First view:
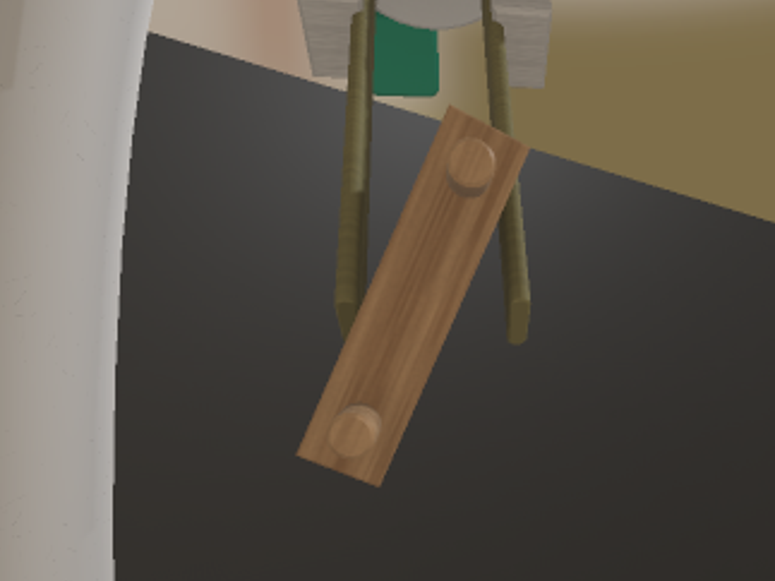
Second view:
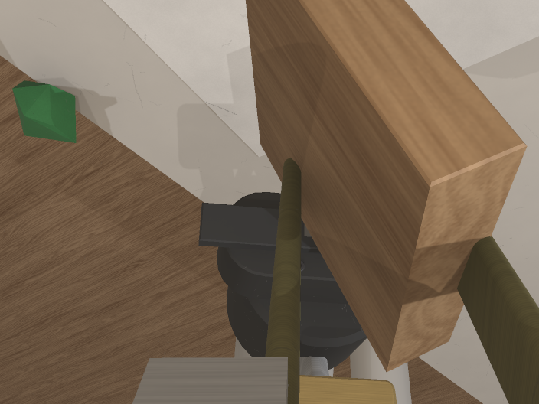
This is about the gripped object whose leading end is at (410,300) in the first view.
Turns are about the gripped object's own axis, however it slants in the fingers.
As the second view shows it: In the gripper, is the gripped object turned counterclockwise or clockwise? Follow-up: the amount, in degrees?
counterclockwise, 25.3°

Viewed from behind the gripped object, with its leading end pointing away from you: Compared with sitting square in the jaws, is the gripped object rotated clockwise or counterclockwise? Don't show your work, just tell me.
counterclockwise
